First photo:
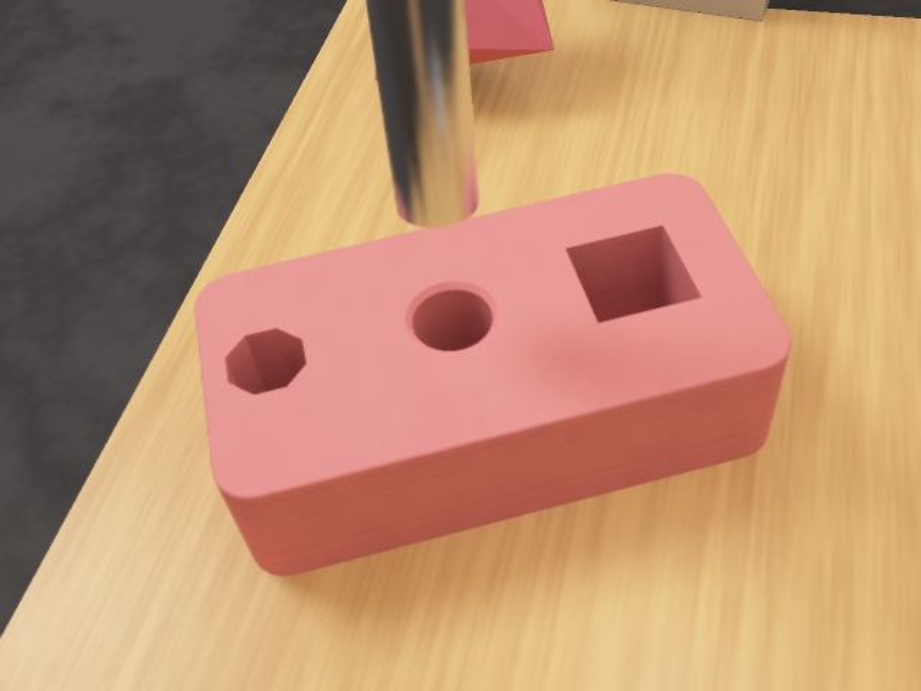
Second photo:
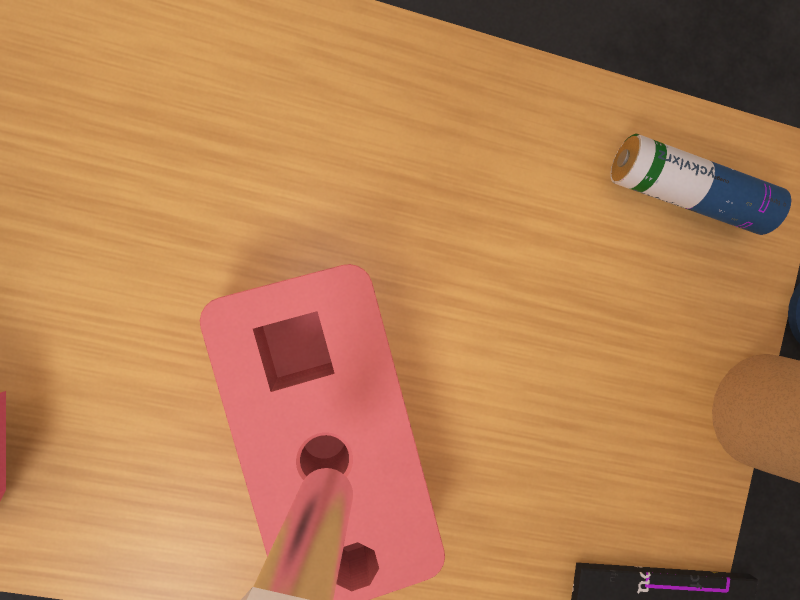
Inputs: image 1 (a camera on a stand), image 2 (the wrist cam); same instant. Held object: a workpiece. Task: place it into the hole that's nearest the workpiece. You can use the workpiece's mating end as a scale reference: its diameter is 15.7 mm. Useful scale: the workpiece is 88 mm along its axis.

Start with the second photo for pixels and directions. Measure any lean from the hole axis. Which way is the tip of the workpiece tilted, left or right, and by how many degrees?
Right, 7 degrees
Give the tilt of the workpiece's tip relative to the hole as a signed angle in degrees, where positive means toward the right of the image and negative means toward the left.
+7°
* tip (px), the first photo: [437, 202]
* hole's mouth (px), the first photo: [451, 315]
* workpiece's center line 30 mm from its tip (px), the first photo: [421, 53]
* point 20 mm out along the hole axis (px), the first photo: [442, 248]
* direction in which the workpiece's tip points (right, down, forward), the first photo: [0.07, 0.72, 0.69]
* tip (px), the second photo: [326, 494]
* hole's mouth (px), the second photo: [324, 460]
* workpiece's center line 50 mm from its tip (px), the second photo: [295, 588]
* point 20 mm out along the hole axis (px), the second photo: [325, 480]
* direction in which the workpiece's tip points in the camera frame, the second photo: [-0.01, -0.02, 1.00]
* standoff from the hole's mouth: 32.5 mm
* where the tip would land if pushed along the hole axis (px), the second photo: [325, 459]
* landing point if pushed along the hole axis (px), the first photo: [453, 316]
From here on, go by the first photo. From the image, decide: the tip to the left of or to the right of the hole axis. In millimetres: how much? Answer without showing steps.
right, 0.3 mm
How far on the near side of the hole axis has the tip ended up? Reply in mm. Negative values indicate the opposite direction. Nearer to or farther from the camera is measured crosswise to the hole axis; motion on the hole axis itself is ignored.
0.3
